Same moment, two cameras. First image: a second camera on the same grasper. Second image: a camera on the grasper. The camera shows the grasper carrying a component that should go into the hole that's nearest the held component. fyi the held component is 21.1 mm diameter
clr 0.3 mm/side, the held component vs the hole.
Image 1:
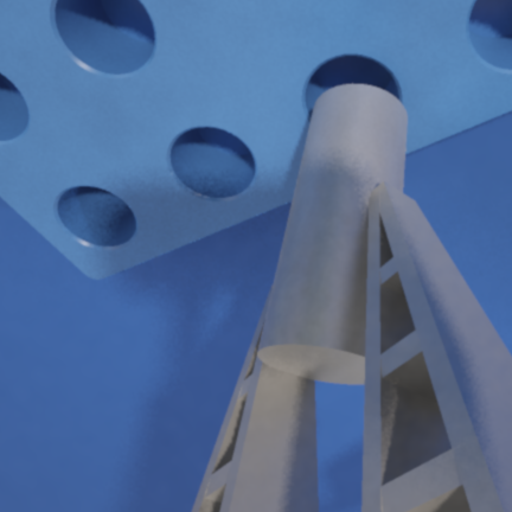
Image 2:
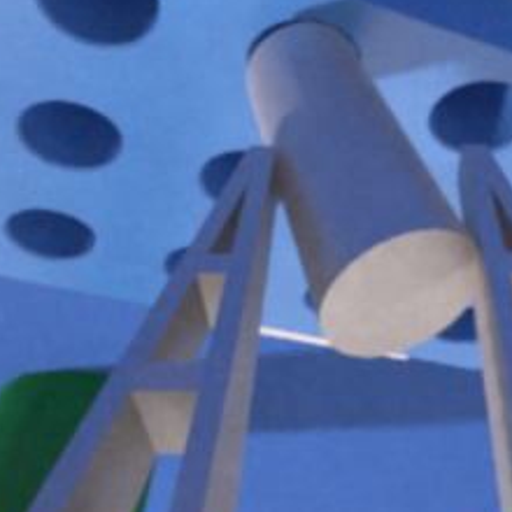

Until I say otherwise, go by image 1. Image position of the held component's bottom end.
(360, 117)

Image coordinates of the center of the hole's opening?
(351, 101)

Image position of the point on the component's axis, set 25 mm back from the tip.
(345, 215)

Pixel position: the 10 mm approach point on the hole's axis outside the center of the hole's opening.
(350, 122)

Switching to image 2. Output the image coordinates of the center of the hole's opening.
(305, 65)

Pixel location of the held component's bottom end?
(302, 71)

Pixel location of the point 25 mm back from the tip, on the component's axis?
(339, 154)

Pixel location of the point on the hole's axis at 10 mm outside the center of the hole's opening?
(300, 100)

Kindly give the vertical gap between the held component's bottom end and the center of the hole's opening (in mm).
5 mm

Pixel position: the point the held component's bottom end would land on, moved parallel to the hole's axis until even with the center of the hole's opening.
(304, 55)

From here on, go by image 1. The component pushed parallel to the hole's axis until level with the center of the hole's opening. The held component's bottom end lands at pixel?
(360, 107)

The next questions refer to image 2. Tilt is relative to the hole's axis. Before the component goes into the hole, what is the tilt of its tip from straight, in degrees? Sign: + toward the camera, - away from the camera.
-12°

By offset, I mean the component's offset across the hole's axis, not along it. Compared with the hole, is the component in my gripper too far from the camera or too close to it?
It's too close to the camera.

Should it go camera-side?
No.
